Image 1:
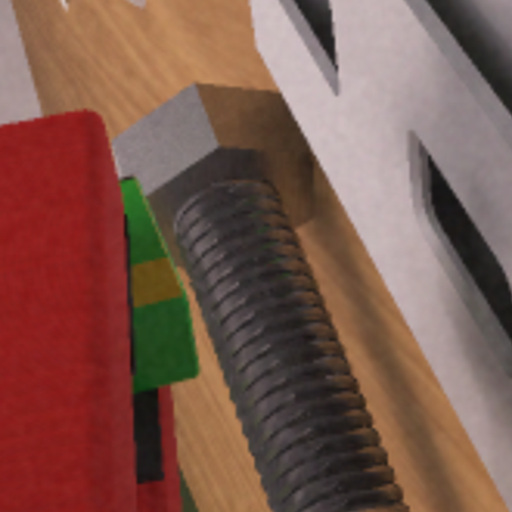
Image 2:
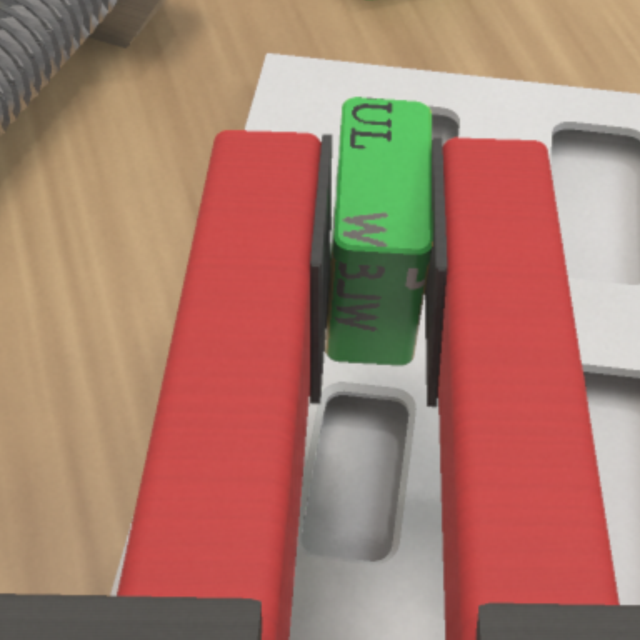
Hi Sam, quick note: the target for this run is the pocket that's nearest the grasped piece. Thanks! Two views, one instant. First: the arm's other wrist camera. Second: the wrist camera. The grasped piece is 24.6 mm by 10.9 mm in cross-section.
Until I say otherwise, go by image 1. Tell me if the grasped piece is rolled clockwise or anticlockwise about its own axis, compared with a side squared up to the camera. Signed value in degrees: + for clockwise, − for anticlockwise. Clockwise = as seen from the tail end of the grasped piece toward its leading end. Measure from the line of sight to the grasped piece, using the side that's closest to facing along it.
36
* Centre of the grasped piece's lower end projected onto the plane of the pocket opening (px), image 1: (426, 197)
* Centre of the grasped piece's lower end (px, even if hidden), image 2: (371, 286)
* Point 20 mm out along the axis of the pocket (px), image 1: (266, 304)
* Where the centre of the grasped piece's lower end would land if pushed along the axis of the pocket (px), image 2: (365, 414)
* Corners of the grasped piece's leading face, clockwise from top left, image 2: (336, 213), (411, 219), (411, 365), (327, 360)
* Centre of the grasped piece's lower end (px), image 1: (167, 271)
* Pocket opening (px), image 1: (459, 249)
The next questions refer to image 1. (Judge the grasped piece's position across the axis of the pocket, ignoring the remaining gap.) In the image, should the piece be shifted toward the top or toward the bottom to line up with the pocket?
Toward the bottom
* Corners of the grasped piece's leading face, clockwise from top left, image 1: (135, 172), (188, 297), (201, 378), (149, 248)
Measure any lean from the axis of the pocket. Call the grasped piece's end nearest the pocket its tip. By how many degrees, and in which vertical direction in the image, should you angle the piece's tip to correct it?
2° up
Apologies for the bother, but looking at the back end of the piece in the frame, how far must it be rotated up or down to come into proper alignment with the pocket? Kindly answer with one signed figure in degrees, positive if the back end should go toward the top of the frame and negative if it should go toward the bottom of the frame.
-2°
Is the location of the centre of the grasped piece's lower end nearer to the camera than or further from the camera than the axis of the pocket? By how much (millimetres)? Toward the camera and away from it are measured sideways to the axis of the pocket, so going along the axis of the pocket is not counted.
Further, 6.4 mm
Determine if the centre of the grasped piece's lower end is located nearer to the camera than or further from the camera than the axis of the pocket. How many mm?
Further, 6.4 mm
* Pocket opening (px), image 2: (357, 468)
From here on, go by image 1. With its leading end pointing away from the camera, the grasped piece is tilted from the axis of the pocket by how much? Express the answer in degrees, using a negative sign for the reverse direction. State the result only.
2
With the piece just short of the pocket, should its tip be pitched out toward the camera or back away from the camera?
Out toward the camera
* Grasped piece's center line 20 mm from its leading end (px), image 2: (384, 175)
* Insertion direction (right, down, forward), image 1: [0.96, -0.27, 0.05]
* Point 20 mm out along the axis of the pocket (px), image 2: (361, 380)
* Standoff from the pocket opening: 28.0 mm
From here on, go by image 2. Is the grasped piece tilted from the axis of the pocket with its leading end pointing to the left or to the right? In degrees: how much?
Left, 3°
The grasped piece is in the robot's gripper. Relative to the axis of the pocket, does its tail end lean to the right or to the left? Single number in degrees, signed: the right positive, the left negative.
3
